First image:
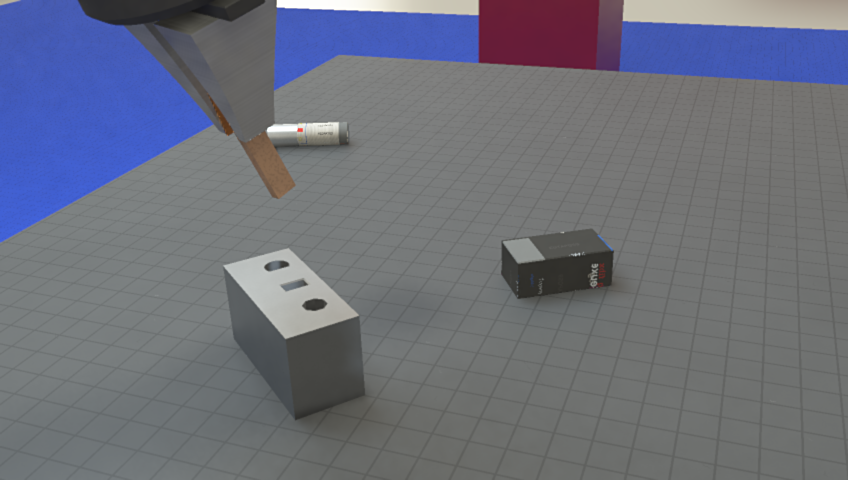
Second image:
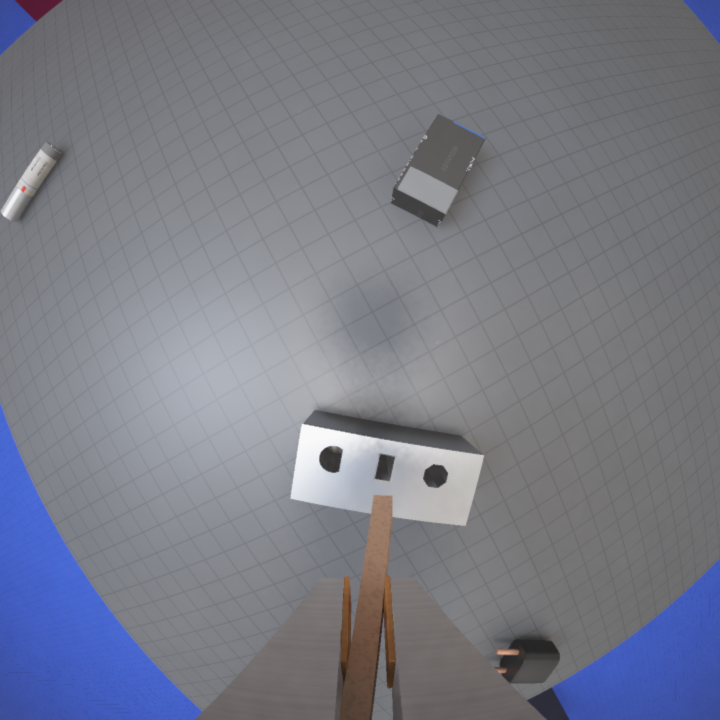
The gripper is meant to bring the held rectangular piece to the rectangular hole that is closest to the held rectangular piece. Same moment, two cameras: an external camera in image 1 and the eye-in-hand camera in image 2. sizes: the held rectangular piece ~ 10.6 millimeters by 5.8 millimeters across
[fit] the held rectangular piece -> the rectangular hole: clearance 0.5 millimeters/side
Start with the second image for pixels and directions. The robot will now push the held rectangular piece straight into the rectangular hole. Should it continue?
Not yet. Tilt the held rectangular piece's tail end 9° right and 20° to the near side, pivoting on its tip. Roll it 11° clockwise, as seen from its tail end. Move the held rectangular piece 3 mm right and 2 mm to the far side. Then slide it straight in.
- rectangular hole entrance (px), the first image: [295, 284]
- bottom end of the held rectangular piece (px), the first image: [284, 191]
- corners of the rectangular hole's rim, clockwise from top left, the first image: [280, 284], [303, 278], [309, 284], [286, 290]
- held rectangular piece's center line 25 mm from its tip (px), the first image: [257, 146]
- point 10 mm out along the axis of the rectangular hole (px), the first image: [292, 265]
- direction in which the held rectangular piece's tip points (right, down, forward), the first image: [0.37, 0.76, 0.53]
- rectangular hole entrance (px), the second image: [385, 468]
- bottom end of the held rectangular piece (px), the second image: [383, 507]
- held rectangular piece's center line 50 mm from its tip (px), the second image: [365, 651]
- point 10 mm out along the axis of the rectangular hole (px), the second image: [386, 475]
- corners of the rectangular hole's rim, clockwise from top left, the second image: [379, 454], [395, 457], [390, 481], [374, 479]
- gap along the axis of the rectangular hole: 47 mm
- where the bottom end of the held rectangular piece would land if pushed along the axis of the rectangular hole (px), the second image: [378, 465]
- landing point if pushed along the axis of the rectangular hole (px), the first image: [294, 281]

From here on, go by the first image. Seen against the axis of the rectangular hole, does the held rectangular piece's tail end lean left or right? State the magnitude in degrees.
left, 21°
